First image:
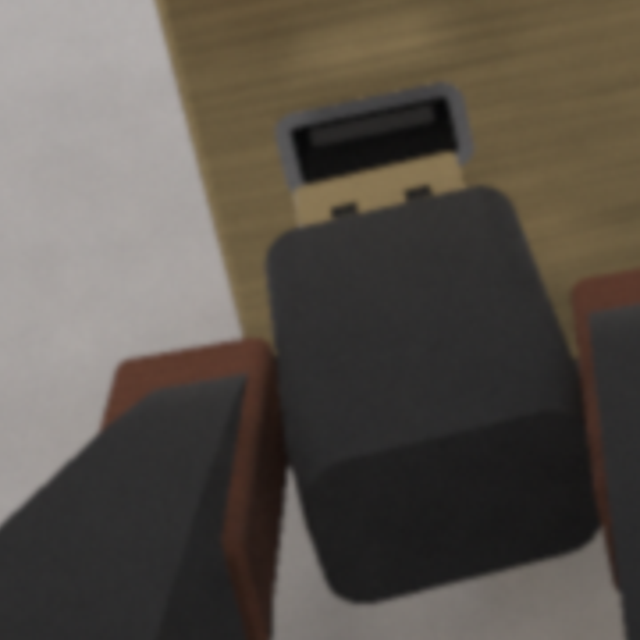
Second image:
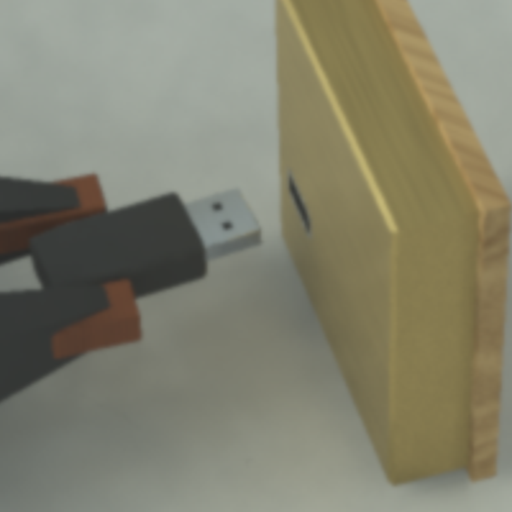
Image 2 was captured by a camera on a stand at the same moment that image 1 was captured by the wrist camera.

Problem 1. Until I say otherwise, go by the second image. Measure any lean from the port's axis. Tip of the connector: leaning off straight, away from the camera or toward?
Away

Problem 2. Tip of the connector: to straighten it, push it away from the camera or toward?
Toward

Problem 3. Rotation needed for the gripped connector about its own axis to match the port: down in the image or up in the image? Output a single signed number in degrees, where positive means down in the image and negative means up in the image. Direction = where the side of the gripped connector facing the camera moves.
-1
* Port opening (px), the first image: (374, 140)
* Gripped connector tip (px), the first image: (379, 196)
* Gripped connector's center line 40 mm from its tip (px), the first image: (453, 494)
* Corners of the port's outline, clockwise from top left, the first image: (288, 128), (447, 94), (460, 152), (302, 185)
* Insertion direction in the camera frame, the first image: [-0.08, -0.31, 0.95]
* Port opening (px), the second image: (299, 203)
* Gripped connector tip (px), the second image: (250, 215)
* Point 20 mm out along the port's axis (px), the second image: (199, 227)
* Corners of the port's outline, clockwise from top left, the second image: (289, 172), (309, 216), (309, 234), (289, 189)
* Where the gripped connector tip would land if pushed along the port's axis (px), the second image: (299, 203)
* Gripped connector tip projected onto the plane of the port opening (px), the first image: (376, 141)

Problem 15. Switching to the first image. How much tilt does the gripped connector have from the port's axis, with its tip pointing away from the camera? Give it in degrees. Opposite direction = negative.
1

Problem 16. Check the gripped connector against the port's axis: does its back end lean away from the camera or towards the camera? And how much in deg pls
Towards, 1°
